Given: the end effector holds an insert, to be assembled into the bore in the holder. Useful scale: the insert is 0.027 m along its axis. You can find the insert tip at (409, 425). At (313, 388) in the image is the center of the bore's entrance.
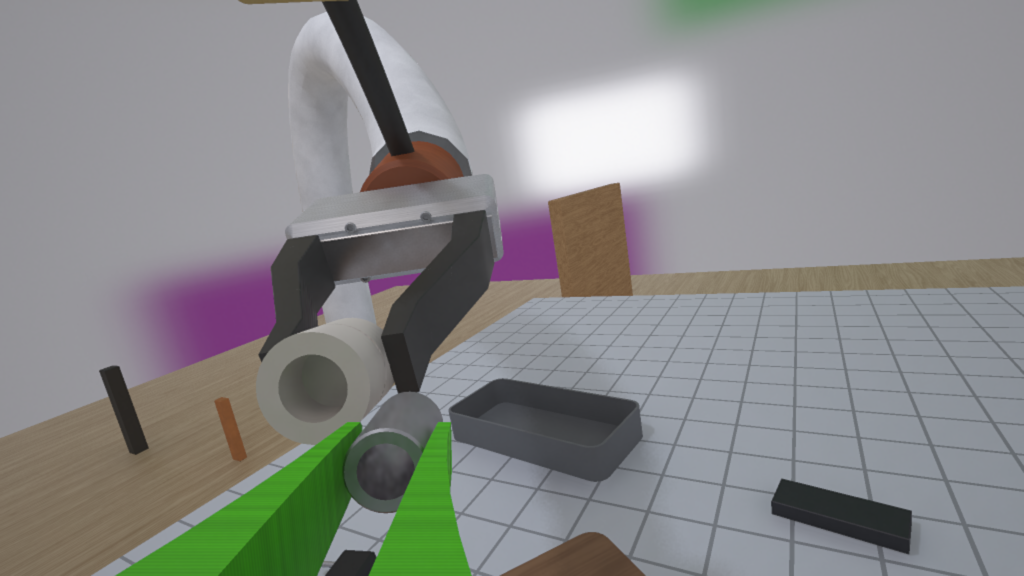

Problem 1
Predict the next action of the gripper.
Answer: Swing the insert's rear end 2.6° to the left, pivoting on its leading end. Move the insert 23.3 mm to the left and 8.7 mm toward the top of the picture. Then slide it straight in.
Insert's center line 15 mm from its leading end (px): (397, 448)
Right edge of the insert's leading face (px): (443, 424)
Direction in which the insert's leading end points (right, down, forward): [-0.05, -0.05, 1.00]
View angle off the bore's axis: 26.2°
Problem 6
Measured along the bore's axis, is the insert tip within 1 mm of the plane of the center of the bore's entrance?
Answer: Yes
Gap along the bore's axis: 0.5 mm
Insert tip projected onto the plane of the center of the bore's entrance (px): (409, 424)
